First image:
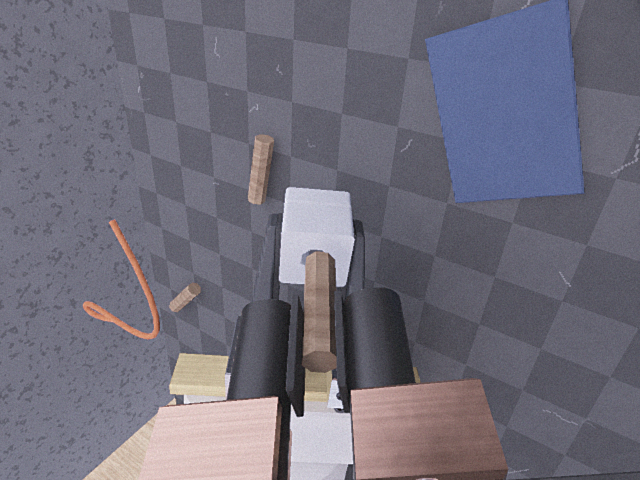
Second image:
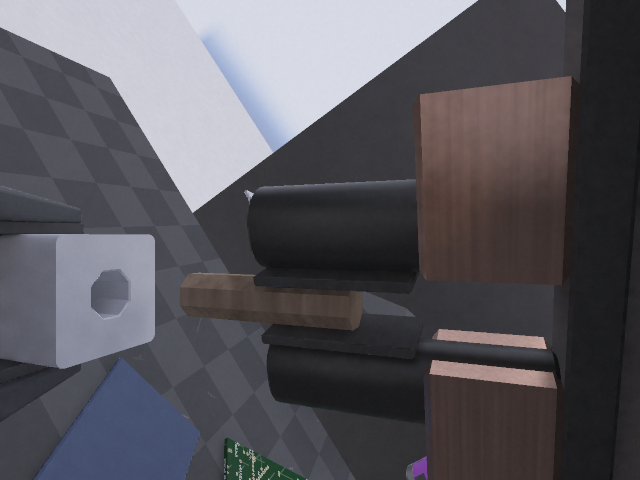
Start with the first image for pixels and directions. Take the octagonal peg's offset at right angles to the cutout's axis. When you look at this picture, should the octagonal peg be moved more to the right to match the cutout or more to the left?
left
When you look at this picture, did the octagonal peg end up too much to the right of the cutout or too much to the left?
right
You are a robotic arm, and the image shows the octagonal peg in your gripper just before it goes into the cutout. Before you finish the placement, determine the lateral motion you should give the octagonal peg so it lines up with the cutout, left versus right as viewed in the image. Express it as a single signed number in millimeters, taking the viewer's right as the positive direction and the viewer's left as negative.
-1.4 mm
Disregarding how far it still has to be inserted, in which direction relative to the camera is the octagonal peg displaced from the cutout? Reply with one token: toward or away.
toward
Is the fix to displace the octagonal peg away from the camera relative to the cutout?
Yes
